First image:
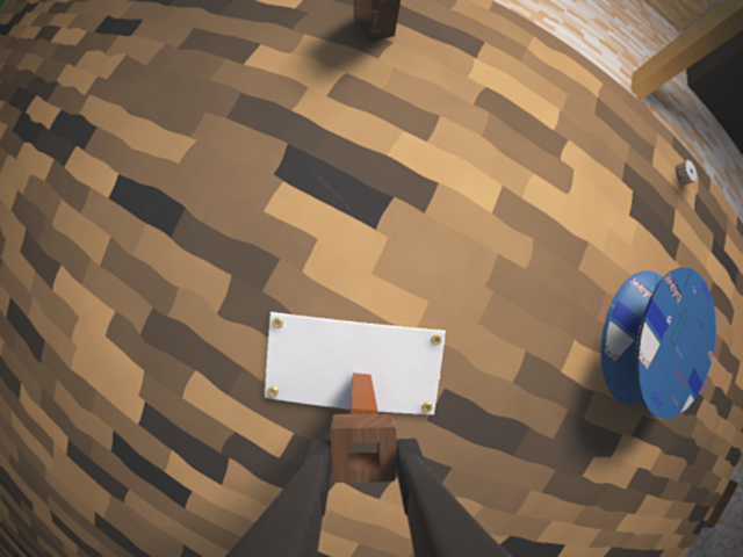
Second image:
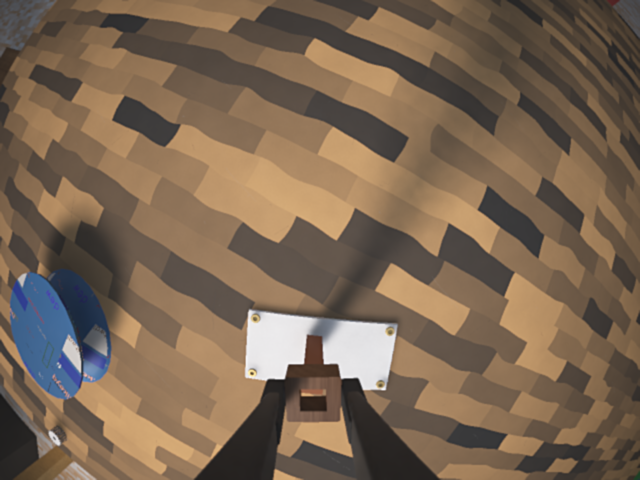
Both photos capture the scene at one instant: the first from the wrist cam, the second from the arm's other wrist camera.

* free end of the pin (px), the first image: (363, 421)
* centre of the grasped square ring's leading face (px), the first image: (363, 440)
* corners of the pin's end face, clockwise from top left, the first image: (351, 408), (378, 410), (375, 433), (349, 431)
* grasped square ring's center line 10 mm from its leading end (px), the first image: (363, 451)
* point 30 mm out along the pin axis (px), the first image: (365, 453)
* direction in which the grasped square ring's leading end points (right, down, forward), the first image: [-0.05, 0.04, 1.00]
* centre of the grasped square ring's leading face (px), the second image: (313, 385)
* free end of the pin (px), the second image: (312, 384)
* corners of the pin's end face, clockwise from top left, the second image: (302, 374), (324, 376), (322, 394), (300, 392)
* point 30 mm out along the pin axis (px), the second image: (311, 418)
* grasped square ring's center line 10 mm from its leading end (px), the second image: (313, 396)
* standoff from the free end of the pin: 9.3 mm
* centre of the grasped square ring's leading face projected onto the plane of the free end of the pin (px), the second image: (313, 376)
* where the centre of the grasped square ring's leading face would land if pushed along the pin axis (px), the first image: (362, 431)
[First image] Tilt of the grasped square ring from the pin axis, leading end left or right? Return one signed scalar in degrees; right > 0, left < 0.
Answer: 0
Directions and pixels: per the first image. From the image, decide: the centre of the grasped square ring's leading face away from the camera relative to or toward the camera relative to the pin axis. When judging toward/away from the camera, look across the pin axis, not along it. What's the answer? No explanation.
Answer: away
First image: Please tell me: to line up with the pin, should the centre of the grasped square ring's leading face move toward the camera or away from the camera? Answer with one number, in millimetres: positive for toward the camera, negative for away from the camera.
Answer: 4.6
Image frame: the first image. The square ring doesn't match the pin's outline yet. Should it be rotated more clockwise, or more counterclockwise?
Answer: It should be rotated more clockwise.
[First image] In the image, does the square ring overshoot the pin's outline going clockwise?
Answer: No.
